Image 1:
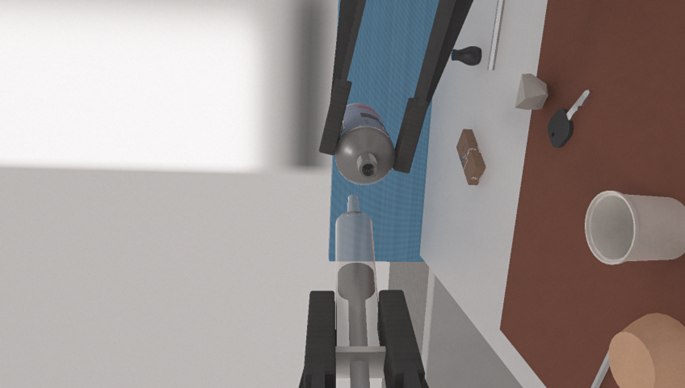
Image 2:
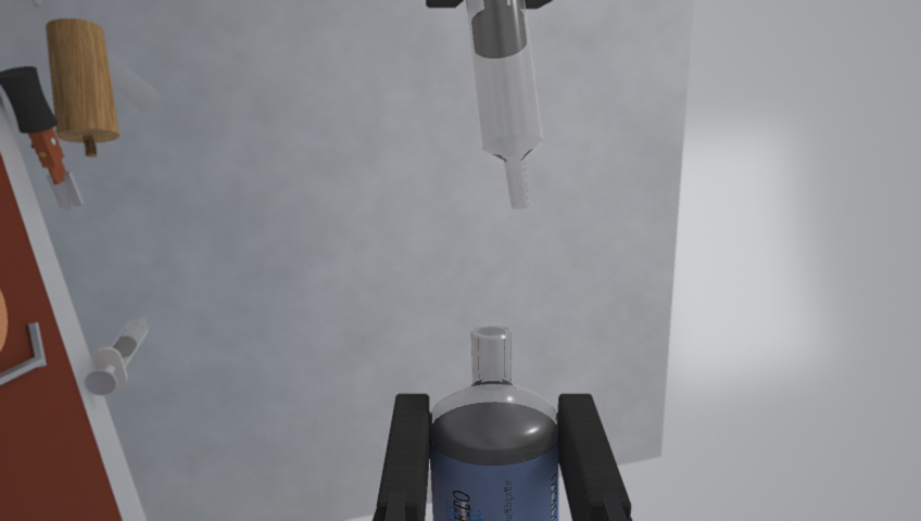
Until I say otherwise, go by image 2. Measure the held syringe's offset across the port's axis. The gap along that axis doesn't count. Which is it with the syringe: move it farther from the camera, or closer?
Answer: Move it closer to the camera, 5 mm.

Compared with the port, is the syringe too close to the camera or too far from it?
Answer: Too far

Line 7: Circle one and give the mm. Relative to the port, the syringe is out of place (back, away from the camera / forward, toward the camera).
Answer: Back, away from the camera, 5 mm

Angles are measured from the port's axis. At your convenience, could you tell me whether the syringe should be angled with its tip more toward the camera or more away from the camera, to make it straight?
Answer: Away

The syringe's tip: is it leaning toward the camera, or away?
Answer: toward

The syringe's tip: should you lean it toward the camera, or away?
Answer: away

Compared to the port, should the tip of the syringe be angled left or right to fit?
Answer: Left.

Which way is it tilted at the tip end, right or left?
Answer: right

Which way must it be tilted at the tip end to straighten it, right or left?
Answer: left

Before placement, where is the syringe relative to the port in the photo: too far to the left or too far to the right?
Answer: It's too far to the right.

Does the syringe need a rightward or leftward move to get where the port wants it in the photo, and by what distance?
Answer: Leftward, 6 mm
